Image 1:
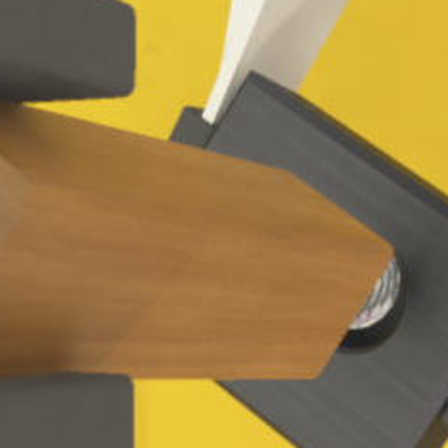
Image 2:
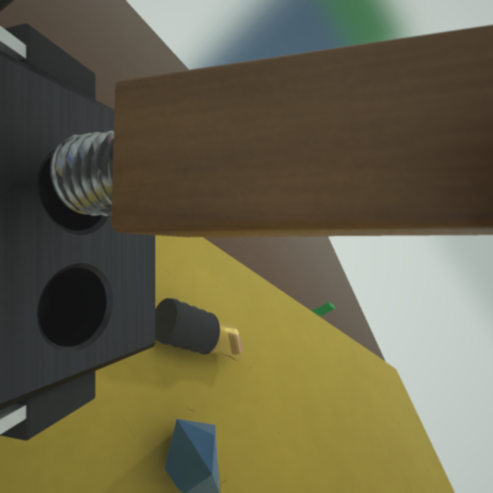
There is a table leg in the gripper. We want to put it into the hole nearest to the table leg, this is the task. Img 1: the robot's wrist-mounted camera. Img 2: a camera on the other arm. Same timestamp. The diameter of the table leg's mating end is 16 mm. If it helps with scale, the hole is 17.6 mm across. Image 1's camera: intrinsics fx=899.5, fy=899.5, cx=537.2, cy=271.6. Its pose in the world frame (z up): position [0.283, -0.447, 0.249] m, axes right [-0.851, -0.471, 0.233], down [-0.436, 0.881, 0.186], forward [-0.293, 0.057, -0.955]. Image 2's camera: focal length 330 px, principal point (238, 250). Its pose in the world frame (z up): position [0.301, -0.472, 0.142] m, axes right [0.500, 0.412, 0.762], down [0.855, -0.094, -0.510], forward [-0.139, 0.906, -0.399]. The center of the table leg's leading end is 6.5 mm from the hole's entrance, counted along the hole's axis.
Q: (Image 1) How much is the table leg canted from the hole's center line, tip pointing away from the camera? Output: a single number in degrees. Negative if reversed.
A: -3

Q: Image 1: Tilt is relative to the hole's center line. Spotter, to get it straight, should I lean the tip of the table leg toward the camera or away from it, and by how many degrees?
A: Away from the camera, 3°

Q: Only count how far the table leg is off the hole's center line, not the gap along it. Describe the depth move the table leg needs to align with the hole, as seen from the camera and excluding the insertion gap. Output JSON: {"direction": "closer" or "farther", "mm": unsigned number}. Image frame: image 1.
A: {"direction": "farther", "mm": 3.8}

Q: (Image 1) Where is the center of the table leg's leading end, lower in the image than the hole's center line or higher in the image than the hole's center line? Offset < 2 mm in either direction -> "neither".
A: Higher

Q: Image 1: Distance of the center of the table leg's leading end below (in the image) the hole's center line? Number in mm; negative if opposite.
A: -3.1
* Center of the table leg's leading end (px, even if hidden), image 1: (358, 280)
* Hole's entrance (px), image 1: (352, 298)
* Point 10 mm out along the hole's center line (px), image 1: (326, 296)
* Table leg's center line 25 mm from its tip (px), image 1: (274, 270)
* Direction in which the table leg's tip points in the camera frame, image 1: [0.28, 0.07, 0.96]
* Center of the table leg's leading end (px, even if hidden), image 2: (83, 176)
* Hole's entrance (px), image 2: (79, 191)
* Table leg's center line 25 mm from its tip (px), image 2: (189, 169)
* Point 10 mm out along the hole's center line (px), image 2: (113, 187)
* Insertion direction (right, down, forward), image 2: [-0.91, 0.00, 0.41]
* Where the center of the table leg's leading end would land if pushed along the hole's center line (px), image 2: (61, 179)
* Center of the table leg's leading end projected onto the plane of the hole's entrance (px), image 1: (374, 282)

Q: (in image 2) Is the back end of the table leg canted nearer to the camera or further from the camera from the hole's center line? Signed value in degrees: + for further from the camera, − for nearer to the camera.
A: 1

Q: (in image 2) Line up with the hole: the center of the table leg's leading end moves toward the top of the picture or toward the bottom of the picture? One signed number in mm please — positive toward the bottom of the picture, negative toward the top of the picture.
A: 3.0

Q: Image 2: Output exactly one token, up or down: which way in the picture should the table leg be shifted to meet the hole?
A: down
